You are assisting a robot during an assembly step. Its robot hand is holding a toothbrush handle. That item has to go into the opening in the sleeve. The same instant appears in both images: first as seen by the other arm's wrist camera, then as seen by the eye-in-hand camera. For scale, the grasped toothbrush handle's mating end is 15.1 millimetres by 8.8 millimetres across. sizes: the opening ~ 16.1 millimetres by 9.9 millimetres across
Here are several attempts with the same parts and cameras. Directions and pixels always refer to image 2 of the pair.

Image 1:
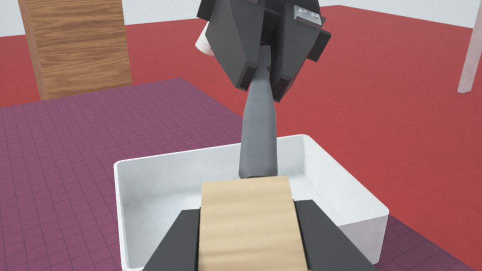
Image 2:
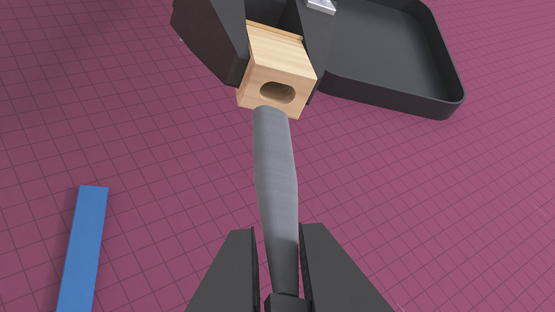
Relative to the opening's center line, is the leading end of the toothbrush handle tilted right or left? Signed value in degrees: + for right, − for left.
5

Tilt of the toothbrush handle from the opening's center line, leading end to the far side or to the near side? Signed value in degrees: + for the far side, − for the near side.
3

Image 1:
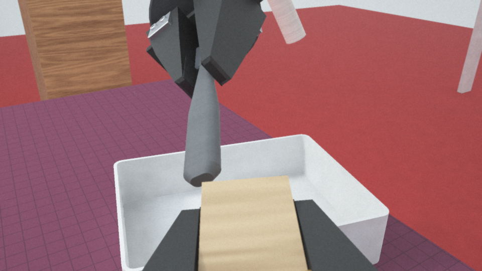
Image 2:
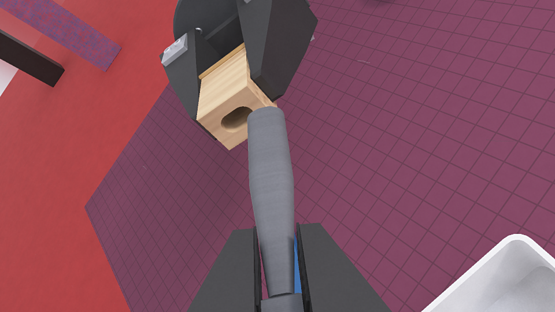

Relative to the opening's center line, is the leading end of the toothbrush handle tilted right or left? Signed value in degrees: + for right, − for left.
0

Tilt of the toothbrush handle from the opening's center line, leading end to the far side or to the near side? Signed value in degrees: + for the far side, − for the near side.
0

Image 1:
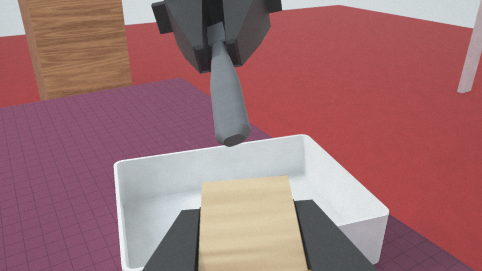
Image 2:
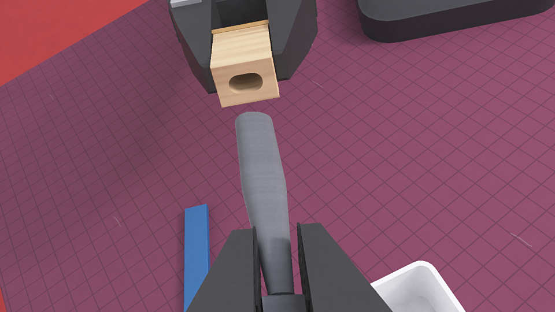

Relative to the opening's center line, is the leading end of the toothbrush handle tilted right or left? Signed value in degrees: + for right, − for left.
-4

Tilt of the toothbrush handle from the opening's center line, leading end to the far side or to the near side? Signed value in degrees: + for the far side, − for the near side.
2

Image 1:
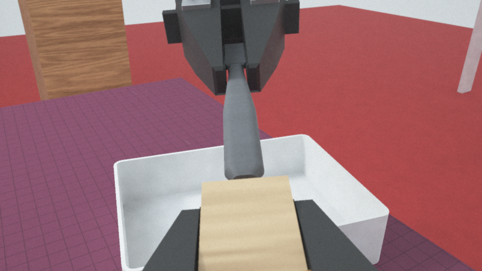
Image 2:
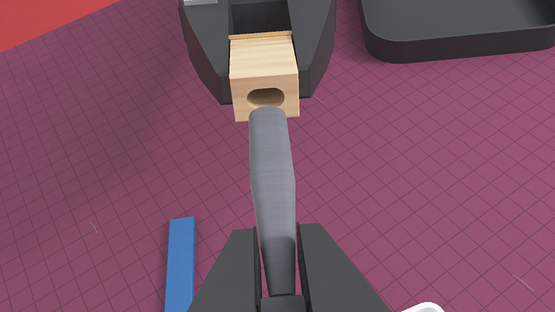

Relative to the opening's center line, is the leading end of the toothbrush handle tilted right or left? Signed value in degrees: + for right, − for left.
0

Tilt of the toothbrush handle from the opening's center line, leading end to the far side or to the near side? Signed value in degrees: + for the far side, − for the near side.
0

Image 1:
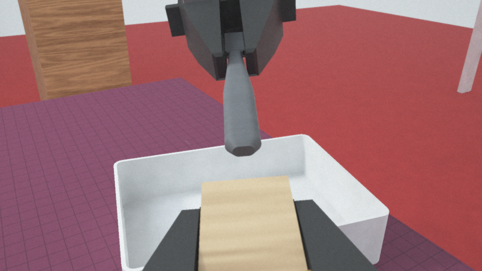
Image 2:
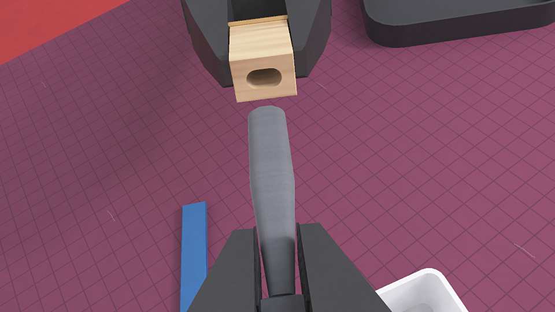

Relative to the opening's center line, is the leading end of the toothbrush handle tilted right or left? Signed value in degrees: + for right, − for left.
0

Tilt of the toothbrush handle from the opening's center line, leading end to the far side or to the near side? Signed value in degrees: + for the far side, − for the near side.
0

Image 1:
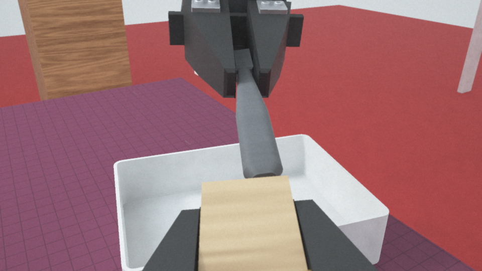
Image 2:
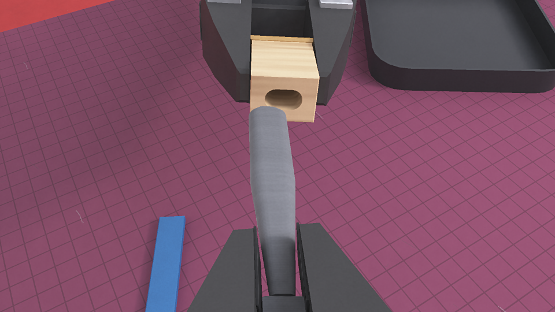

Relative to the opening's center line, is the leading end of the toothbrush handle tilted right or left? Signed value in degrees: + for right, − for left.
-2

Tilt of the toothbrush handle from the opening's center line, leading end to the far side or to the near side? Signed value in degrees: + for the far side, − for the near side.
-2
